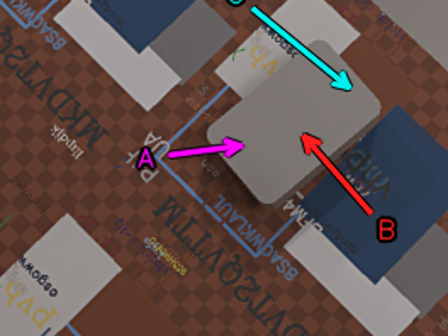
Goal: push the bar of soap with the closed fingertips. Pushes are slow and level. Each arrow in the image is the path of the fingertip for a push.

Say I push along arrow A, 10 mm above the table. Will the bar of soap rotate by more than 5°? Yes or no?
No
